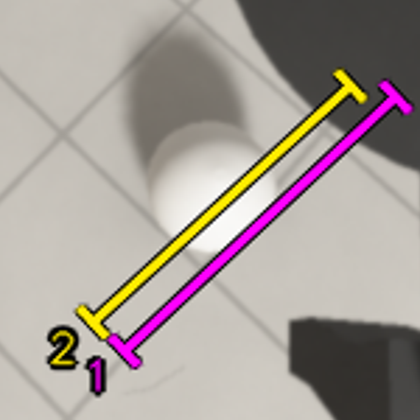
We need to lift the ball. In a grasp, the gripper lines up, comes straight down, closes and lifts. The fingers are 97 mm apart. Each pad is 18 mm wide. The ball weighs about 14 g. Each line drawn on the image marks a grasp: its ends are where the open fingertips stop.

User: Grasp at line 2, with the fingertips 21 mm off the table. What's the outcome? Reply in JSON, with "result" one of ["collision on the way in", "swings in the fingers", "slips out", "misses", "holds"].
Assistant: {"result": "holds"}
